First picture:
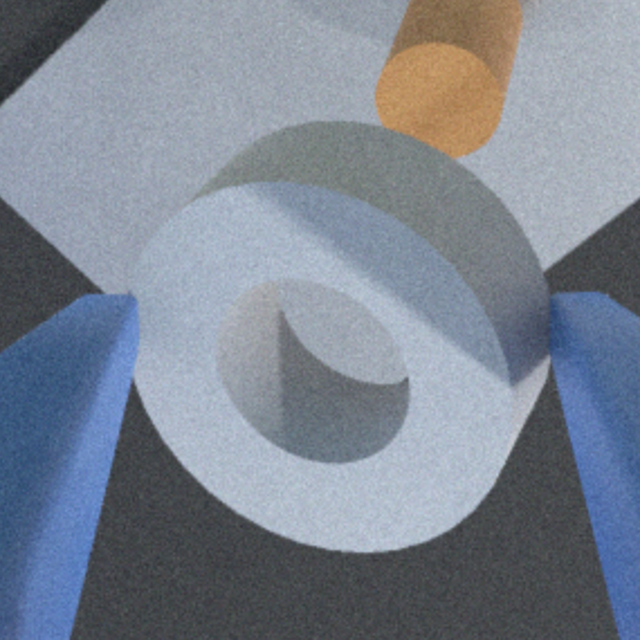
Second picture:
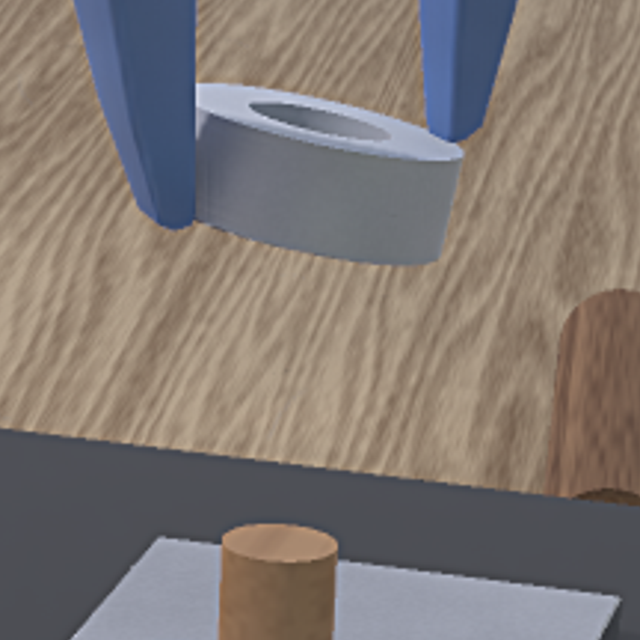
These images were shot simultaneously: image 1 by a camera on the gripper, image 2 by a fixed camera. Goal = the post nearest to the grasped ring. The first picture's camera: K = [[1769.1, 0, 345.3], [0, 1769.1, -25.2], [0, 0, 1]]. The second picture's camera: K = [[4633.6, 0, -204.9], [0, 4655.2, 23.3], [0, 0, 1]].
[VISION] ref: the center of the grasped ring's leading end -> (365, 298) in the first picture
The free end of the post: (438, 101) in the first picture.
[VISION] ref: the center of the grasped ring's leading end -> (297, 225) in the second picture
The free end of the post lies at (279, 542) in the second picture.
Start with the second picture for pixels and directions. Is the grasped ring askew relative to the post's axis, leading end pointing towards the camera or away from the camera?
Towards
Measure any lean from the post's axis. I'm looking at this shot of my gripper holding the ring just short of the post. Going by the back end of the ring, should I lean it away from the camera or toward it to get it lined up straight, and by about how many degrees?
Toward the camera, 5°
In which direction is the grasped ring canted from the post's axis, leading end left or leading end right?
Left
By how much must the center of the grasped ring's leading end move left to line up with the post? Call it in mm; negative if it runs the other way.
0
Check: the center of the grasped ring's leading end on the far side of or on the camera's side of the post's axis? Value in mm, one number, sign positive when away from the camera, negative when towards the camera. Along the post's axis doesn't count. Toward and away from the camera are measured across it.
1
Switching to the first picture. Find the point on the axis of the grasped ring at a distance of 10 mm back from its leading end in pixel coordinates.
(320, 359)
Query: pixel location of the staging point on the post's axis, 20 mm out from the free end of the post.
(408, 195)
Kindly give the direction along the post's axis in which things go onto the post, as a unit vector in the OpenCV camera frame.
[0.18, -0.36, 0.92]
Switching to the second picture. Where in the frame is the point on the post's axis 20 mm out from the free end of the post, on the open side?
(287, 371)
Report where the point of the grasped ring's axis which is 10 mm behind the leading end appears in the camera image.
(316, 138)
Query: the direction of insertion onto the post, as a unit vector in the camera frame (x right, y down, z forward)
[-0.02, 0.98, 0.22]
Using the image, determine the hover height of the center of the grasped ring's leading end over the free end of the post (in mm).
36
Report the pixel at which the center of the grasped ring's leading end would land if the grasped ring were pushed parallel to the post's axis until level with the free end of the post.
(283, 538)
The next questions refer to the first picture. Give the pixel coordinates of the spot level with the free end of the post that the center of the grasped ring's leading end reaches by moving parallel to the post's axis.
(427, 109)
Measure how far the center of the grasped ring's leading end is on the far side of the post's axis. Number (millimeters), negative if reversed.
1
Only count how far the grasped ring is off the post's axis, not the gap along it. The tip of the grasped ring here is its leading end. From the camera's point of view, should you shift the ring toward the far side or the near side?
The near side
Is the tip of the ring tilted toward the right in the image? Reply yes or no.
yes
